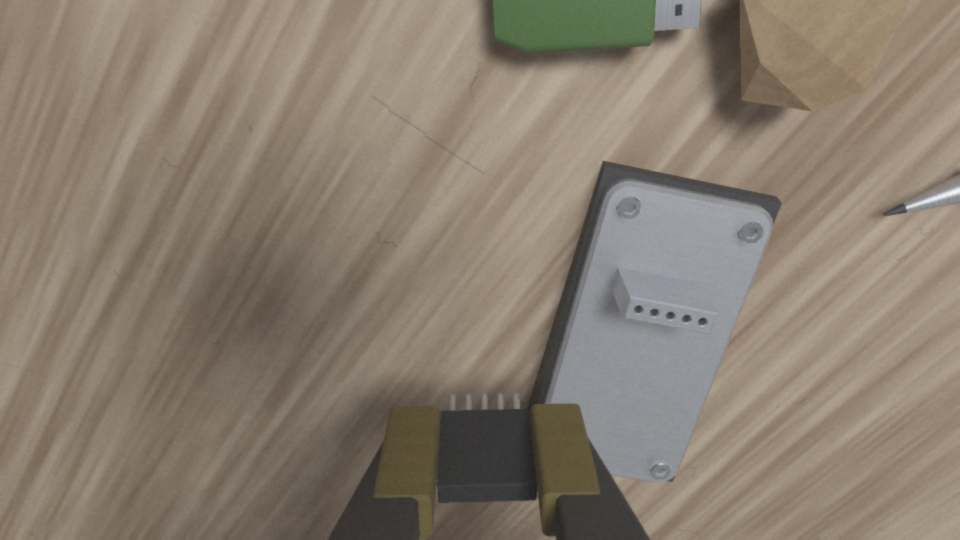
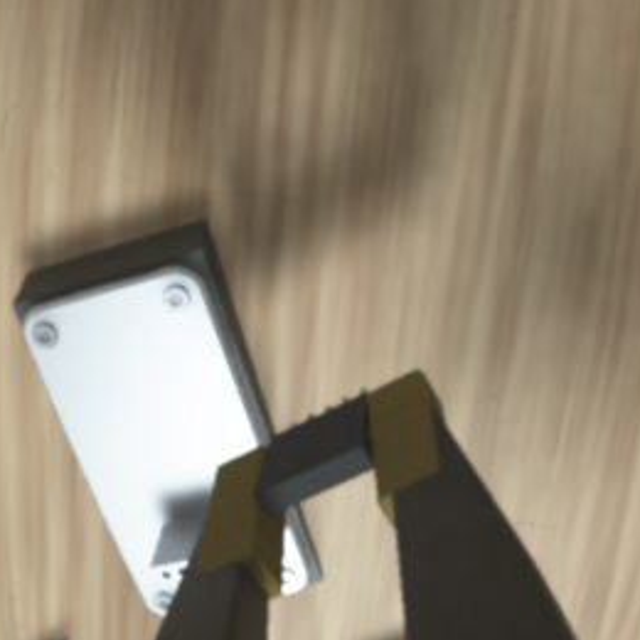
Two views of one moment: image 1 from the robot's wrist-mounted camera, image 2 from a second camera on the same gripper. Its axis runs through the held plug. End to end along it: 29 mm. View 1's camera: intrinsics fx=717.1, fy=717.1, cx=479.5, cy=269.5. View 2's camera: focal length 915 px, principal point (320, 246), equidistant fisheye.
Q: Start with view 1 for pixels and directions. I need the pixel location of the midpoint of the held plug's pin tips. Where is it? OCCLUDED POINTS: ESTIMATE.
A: (484, 396)

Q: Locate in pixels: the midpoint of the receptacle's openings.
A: (670, 316)

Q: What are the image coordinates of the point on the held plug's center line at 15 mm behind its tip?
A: (485, 443)

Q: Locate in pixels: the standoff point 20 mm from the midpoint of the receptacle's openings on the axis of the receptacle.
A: (695, 365)

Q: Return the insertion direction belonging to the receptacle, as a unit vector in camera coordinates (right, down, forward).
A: [0.01, -0.40, 0.92]

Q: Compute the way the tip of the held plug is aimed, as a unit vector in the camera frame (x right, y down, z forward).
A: [-0.02, -0.48, 0.88]

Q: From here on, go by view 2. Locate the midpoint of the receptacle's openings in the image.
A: (199, 568)

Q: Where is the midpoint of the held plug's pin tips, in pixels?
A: (328, 408)

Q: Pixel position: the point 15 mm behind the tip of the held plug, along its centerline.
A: (321, 444)

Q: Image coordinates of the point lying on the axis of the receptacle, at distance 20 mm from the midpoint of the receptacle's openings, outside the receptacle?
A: (184, 634)

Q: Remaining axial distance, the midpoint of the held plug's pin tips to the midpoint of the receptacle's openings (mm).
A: 0 mm

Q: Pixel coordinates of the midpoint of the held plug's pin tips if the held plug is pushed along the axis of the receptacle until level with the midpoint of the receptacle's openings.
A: (328, 407)

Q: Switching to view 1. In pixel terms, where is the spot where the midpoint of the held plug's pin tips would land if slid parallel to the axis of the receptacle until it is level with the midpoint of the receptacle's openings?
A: (484, 395)

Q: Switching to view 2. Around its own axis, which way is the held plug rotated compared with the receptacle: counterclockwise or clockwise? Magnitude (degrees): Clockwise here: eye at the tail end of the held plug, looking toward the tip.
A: 13 deg counterclockwise

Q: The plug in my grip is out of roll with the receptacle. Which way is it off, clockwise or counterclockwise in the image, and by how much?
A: Counterclockwise, by 13°.

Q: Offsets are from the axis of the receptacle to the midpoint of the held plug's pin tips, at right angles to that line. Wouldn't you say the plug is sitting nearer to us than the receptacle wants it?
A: Yes

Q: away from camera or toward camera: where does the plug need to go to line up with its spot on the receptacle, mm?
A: away from camera, 39 mm

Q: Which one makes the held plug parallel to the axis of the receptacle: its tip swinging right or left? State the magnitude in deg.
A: 5 deg left

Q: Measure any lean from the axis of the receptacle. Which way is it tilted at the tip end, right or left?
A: right

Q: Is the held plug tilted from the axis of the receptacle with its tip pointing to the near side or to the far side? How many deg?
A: 3 deg to the far side

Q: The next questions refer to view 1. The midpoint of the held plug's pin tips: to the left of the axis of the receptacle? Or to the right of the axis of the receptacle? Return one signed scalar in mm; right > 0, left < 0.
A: -43

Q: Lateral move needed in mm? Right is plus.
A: 43 mm

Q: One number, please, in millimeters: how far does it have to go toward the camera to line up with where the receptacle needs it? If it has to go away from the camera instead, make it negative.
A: +10 mm

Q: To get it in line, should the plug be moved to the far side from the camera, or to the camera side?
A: To the camera side, 10 mm.
